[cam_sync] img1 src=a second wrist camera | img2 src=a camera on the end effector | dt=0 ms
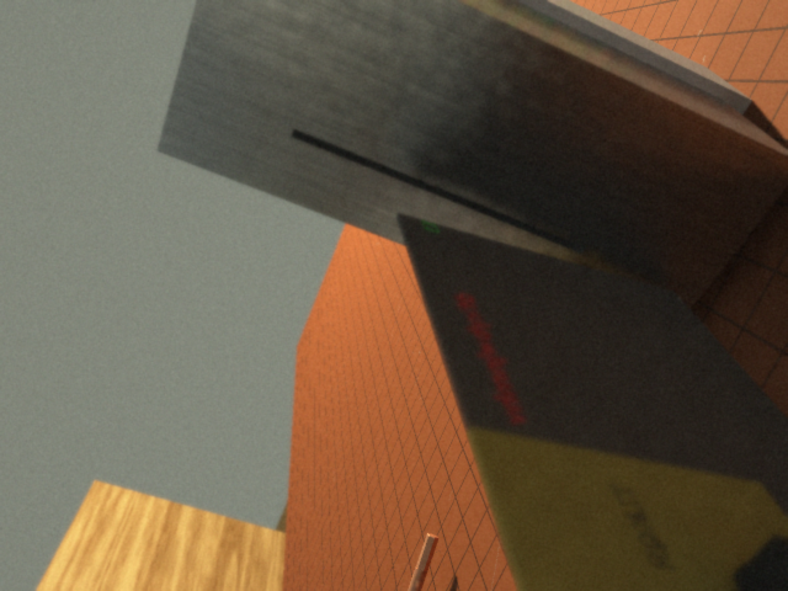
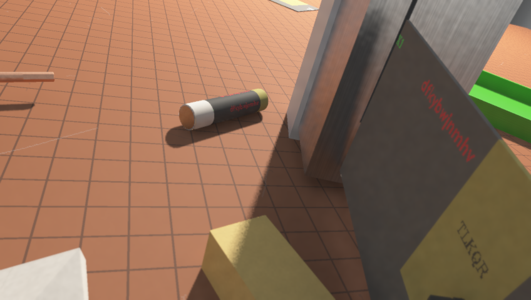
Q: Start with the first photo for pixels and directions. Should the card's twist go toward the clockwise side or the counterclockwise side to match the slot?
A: clockwise
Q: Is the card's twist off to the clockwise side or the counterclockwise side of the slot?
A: counterclockwise
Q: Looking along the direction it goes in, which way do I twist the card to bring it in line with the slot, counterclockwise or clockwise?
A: Twist it 3° clockwise.
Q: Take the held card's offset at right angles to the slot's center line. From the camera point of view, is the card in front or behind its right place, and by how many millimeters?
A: Behind, 13.7 mm
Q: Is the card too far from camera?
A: Yes
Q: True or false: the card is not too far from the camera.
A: False
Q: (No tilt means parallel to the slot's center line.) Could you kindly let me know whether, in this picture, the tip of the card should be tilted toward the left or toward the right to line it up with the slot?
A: The tip should be tilted toward the right.
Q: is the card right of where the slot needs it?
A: yes
